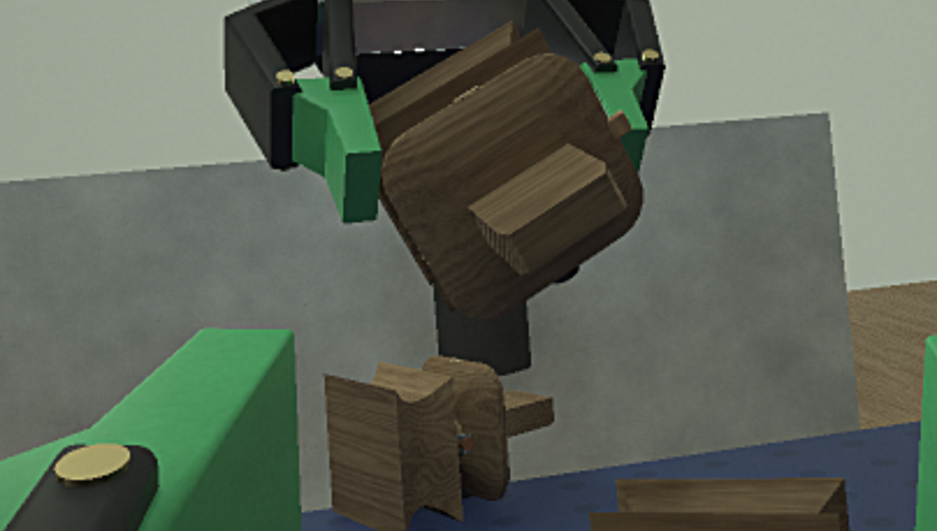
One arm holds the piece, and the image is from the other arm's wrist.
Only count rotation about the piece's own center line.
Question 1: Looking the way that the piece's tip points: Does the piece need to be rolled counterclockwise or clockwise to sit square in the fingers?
Counterclockwise

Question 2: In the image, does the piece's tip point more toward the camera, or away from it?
Toward

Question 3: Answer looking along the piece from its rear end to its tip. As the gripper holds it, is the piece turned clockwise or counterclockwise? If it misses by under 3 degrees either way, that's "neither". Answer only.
Clockwise

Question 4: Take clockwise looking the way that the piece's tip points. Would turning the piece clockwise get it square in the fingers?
No
